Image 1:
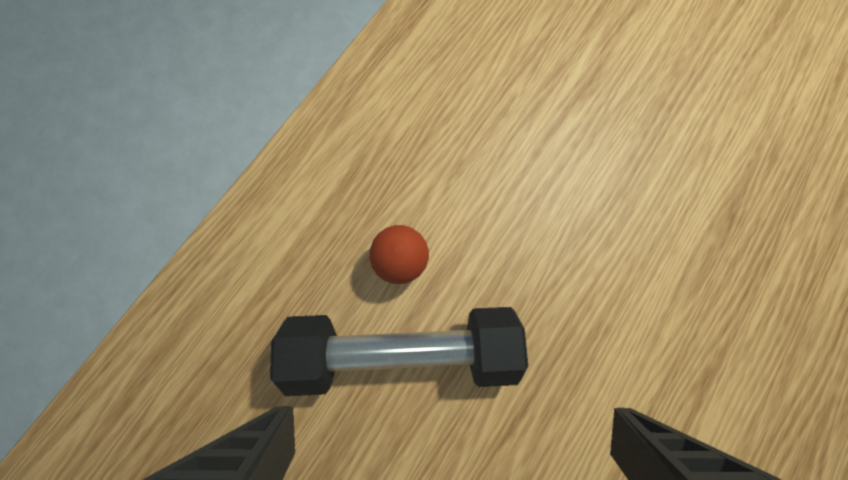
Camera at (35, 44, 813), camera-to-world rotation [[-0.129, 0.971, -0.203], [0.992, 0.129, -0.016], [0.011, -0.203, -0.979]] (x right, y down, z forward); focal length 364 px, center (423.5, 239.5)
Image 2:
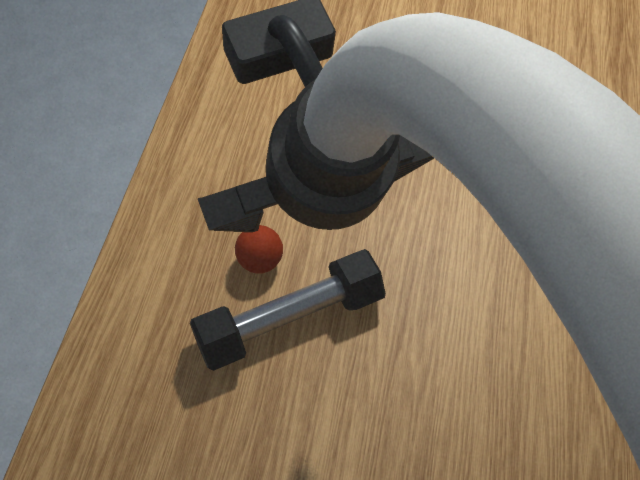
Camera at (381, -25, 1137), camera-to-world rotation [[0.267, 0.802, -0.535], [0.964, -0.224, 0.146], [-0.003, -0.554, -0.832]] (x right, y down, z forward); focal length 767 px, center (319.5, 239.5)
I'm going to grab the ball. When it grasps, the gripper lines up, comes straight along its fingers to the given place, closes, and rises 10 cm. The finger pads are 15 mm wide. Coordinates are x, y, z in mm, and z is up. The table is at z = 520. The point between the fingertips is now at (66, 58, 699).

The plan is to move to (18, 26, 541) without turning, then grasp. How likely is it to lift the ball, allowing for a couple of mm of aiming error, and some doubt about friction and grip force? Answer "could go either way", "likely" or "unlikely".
unlikely

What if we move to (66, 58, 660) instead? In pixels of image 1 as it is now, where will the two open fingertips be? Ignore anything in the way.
(328, 399) and (560, 400)

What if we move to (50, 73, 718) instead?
(345, 391) and (714, 393)
